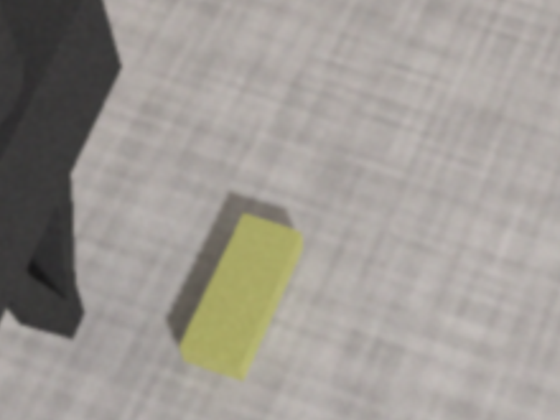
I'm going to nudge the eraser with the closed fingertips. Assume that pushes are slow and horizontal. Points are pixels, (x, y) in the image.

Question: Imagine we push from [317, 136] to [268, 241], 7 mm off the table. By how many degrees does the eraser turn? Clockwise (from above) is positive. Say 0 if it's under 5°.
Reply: 0
